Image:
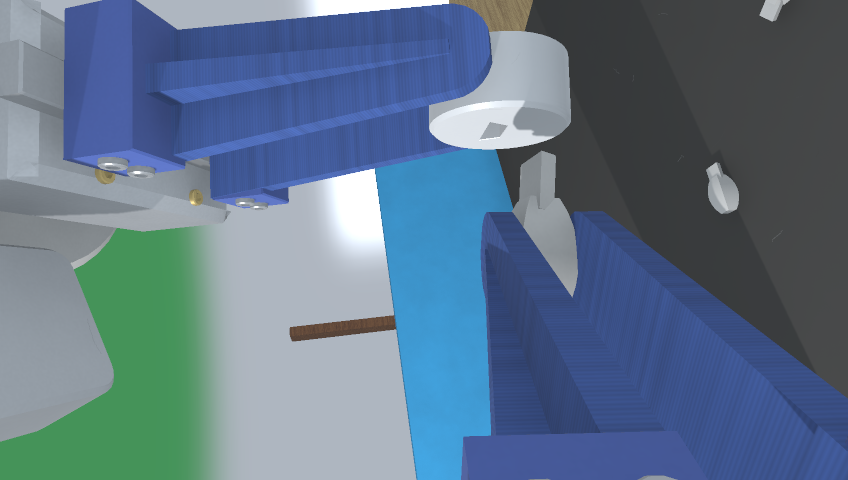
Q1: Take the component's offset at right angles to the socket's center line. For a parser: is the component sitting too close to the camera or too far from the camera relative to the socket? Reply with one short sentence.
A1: It is too close to the camera.
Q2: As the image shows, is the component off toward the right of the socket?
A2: Yes
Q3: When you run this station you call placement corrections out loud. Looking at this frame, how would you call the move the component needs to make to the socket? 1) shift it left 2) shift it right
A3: 1
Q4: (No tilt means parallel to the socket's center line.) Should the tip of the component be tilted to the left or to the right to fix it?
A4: The tip should be tilted to the left.
